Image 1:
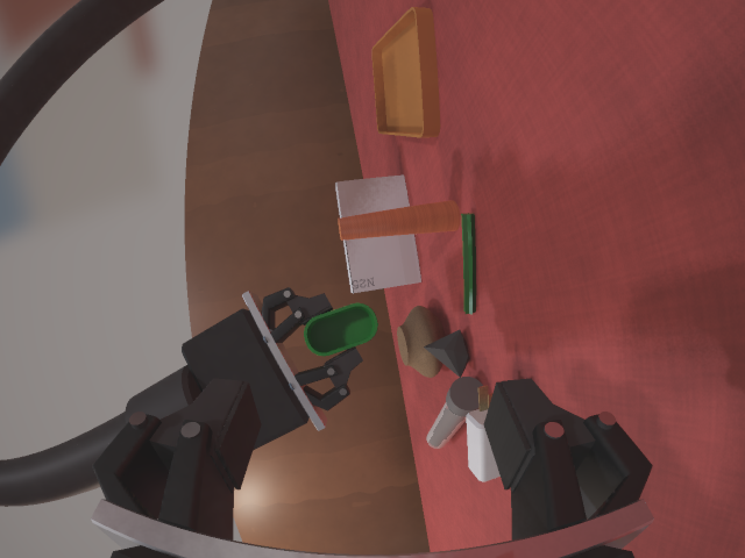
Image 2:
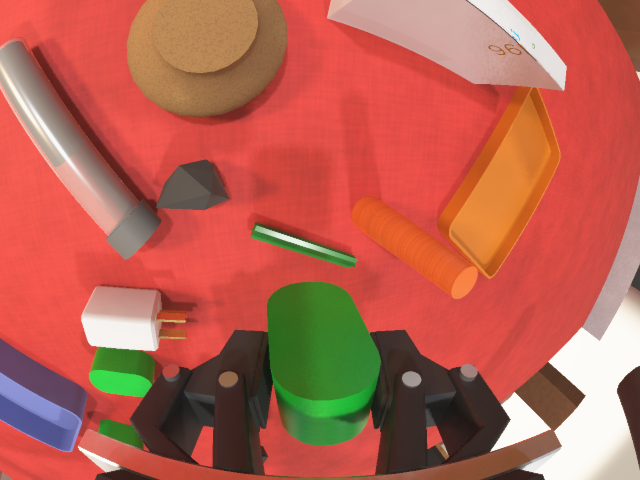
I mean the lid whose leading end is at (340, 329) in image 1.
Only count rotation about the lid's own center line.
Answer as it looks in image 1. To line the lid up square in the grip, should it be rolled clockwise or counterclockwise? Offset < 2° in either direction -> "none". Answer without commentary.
Counterclockwise
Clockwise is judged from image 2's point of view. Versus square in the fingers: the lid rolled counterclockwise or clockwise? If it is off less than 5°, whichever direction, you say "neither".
Counterclockwise
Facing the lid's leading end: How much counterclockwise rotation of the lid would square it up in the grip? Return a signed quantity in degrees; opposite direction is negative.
10.6
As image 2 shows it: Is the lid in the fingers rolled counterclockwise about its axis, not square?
Yes
